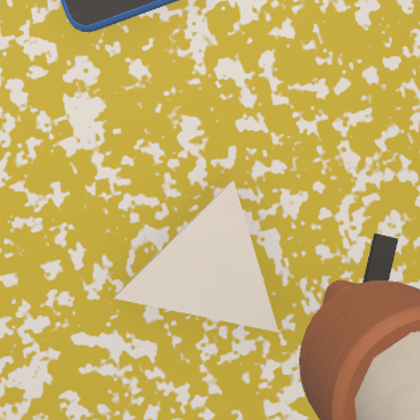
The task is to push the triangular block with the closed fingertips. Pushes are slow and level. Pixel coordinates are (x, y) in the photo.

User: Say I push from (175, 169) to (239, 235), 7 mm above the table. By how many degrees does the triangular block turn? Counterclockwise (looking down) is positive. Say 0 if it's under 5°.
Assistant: -31
